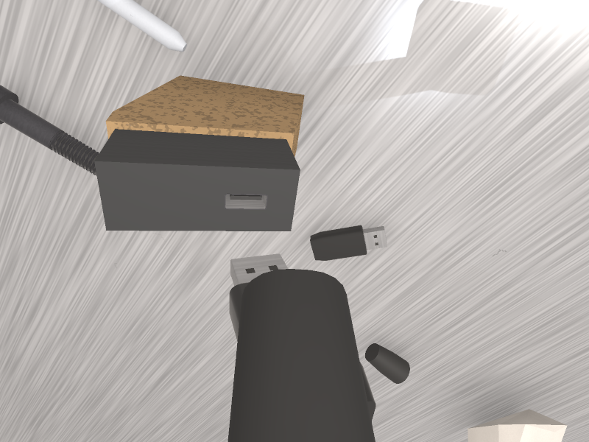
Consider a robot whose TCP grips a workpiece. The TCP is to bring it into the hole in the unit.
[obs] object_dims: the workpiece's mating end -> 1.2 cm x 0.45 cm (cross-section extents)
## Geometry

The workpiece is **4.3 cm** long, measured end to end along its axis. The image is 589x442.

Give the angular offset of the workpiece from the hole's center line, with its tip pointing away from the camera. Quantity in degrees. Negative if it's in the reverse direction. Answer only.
+4
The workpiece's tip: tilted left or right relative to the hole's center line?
left
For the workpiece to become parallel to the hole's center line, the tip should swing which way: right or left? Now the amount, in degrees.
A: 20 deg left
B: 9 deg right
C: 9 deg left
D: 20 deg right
B
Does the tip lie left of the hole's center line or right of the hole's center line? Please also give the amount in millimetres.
0 mm
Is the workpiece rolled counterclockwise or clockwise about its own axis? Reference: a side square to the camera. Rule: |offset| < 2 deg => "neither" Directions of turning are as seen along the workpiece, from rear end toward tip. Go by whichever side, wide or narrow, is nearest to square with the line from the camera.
clockwise
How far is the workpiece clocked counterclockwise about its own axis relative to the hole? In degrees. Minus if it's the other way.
+1
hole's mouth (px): [246, 201]
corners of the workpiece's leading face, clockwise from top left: [230, 258], [279, 252], [278, 268], [230, 274]
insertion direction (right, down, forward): [-0.18, -0.55, 0.82]
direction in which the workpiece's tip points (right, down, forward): [-0.33, -0.46, 0.83]
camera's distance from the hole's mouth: 11.3 cm
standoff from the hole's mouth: 29 mm
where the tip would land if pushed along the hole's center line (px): [246, 201]
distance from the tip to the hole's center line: 0 mm
